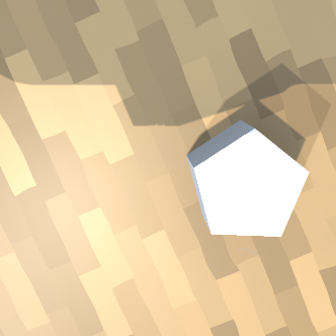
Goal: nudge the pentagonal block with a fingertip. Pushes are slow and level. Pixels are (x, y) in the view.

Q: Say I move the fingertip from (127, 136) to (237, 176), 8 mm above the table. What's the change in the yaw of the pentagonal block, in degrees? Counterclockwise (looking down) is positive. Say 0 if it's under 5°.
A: 0

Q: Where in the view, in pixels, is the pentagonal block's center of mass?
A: (242, 180)

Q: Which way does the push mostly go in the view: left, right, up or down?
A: right
